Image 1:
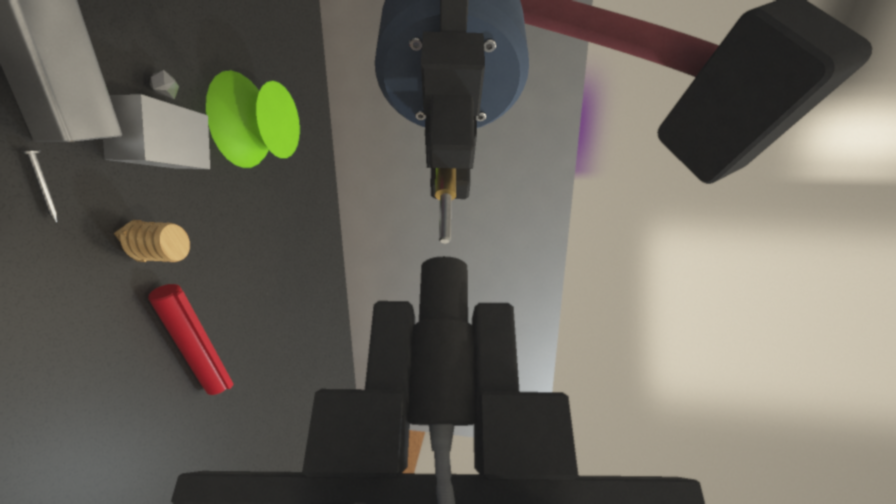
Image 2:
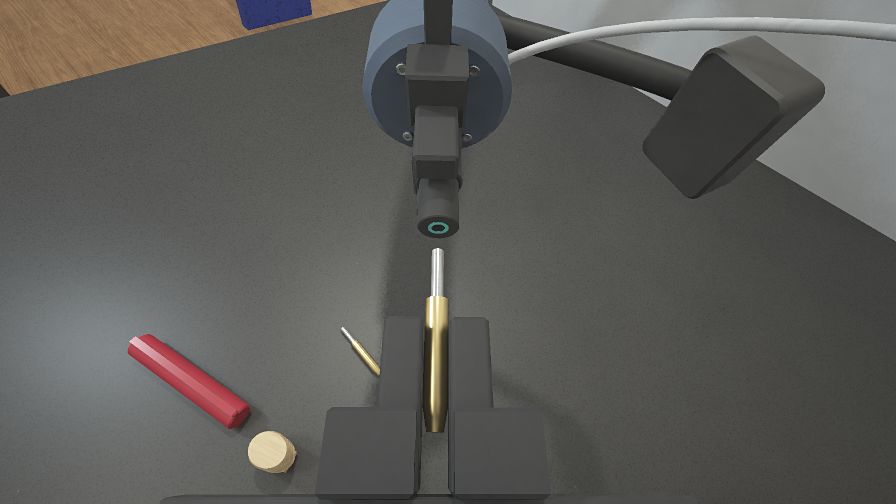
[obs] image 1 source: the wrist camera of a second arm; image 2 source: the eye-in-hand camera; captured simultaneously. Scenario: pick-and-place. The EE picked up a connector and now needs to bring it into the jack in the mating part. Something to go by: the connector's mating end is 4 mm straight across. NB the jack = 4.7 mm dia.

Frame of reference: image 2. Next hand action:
It's lined up and straight, so slide it straight in.
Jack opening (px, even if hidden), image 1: [444, 265]
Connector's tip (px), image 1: [444, 241]
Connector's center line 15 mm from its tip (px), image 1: [445, 202]
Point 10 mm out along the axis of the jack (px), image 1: [444, 237]
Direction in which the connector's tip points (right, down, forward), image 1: [-0.01, 0.89, -0.45]
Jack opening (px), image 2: [438, 228]
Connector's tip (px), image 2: [437, 250]
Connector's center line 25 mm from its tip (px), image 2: [436, 322]
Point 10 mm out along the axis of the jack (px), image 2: [437, 253]
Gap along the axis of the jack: 8.7 mm
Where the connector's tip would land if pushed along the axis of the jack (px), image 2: [438, 228]
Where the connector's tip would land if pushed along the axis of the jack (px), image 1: [444, 265]
